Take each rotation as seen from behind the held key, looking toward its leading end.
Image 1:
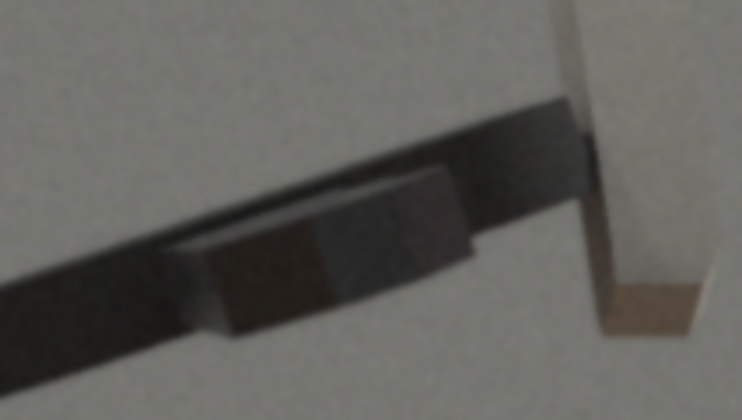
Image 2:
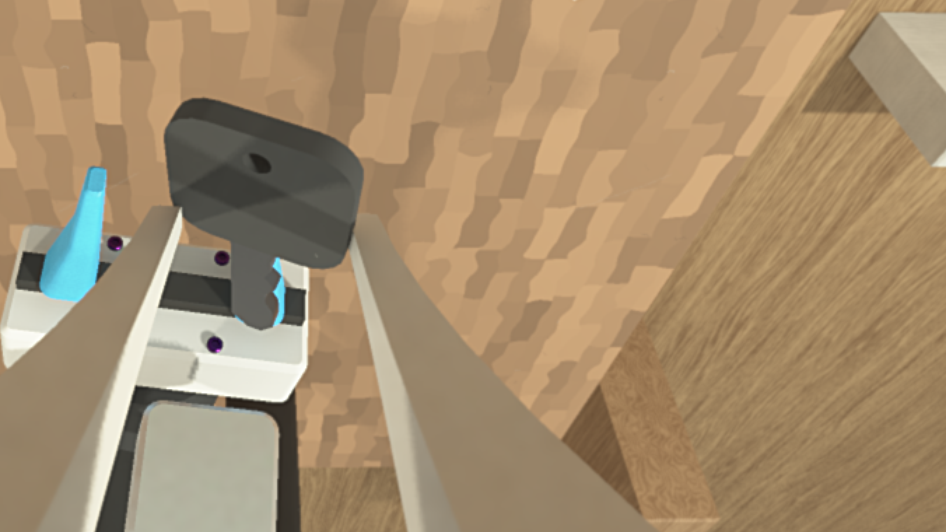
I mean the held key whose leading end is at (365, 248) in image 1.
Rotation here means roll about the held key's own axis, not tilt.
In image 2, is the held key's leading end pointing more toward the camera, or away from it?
Away
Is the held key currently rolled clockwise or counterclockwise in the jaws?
Clockwise
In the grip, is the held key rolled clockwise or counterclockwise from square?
Clockwise
